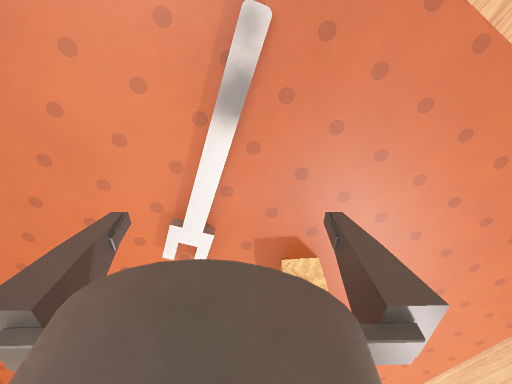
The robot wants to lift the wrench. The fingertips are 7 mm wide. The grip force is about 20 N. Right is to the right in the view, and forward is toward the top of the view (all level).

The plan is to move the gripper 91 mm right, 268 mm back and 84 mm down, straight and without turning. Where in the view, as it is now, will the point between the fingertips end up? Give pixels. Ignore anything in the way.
[314, 343]

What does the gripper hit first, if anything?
Nothing

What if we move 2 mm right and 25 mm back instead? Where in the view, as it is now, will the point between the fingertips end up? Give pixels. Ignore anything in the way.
[233, 254]

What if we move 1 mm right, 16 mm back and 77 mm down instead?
[236, 173]

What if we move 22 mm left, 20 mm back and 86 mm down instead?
[209, 172]
